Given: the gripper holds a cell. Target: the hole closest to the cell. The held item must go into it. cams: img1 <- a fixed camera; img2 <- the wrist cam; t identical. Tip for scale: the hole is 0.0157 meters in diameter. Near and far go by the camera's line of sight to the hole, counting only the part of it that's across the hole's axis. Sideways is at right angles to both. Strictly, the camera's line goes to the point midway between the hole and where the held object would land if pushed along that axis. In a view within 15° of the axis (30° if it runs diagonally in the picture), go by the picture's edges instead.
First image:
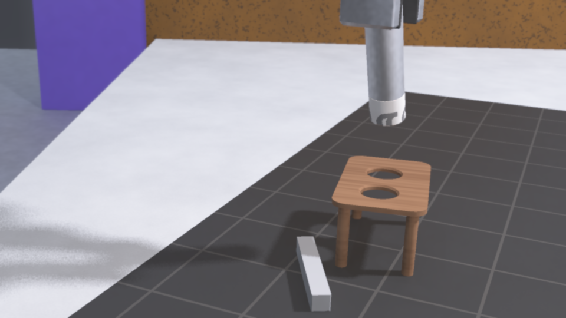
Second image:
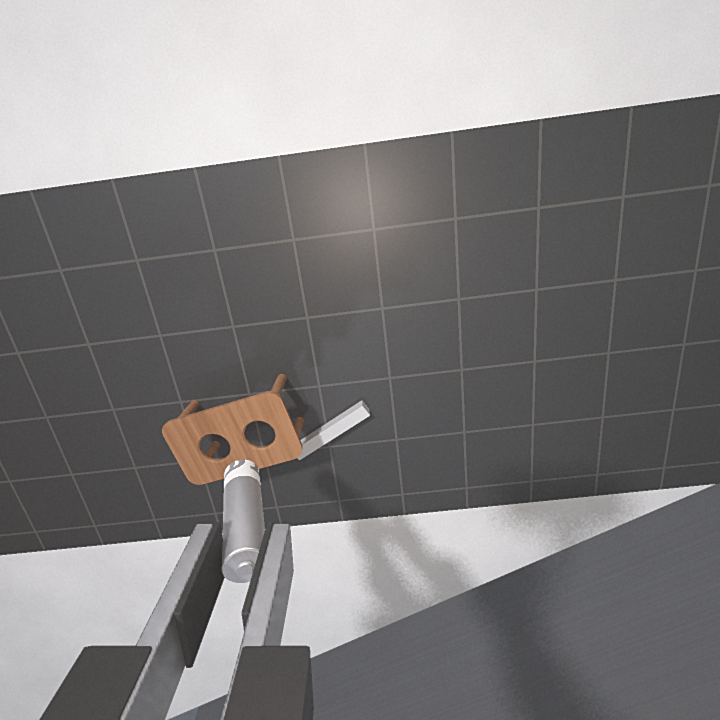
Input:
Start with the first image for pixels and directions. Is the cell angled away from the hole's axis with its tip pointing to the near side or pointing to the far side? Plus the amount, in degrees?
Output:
Far side, 15°
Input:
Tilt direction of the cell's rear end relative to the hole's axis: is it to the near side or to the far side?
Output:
Near side
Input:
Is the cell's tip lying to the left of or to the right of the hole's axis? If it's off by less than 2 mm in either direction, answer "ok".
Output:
ok
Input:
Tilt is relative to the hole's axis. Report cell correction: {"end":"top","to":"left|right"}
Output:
{"end":"top","to":"right"}
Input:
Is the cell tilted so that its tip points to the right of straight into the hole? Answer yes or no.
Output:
yes
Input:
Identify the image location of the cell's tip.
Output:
x=387, y=117
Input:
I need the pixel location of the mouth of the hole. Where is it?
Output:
x=378, y=191
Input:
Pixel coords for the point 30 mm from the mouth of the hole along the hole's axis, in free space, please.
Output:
x=384, y=123
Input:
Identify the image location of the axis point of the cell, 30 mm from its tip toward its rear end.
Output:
x=384, y=49
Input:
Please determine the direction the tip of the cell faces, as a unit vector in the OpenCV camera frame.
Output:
[0.12, 0.84, 0.53]
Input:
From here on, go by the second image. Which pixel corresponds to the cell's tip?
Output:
x=241, y=473
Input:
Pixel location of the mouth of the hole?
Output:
x=259, y=435
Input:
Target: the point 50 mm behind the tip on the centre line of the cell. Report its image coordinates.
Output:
x=245, y=566
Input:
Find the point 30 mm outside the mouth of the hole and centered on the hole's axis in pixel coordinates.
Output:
x=243, y=472
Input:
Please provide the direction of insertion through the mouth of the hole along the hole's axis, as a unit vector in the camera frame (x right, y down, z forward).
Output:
[0.00, -0.36, 0.93]
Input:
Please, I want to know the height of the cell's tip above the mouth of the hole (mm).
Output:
32.5 mm
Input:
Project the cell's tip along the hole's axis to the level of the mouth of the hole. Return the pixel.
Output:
x=259, y=433
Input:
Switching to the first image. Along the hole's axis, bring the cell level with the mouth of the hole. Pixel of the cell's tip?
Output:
x=381, y=192
